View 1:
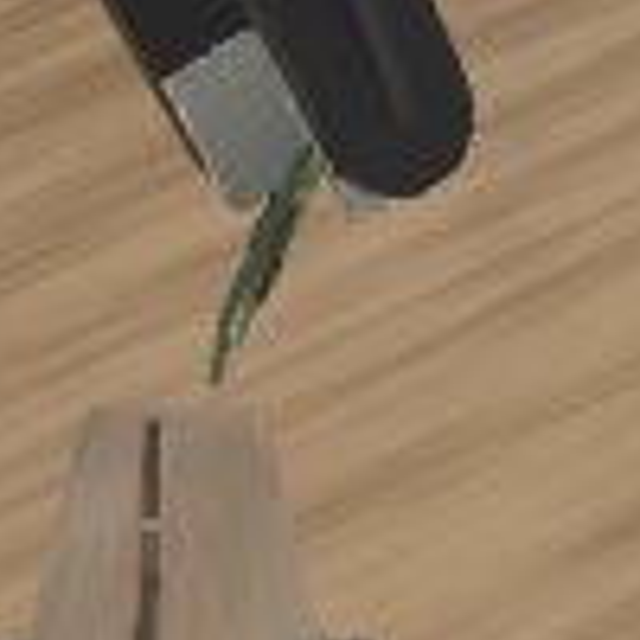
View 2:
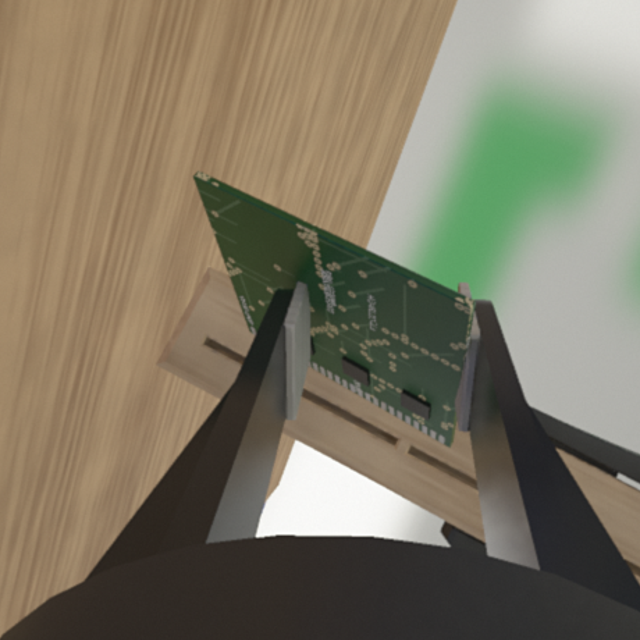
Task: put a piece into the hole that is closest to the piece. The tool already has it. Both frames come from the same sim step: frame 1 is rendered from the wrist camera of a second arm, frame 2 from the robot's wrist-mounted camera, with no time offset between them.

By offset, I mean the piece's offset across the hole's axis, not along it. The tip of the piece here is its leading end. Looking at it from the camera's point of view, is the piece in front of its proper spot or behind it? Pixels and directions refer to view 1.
front
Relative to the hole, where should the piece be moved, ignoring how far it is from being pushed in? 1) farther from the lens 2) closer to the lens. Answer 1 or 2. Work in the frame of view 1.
1
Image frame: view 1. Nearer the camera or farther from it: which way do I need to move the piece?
Farther from it.
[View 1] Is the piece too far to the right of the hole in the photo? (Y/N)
Y
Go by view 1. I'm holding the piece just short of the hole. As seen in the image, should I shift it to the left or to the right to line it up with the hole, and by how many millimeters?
To the left, 8.4 mm
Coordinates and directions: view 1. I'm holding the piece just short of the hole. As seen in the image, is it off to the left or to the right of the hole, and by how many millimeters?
To the right, 8.4 mm
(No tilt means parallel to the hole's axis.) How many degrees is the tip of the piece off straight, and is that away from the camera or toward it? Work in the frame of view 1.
20°, toward the camera
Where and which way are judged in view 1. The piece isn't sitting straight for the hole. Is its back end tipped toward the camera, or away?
Away
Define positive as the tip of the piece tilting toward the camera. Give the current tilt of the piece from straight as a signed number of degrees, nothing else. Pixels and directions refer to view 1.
20
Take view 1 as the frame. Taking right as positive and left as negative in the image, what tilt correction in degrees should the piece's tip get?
26°
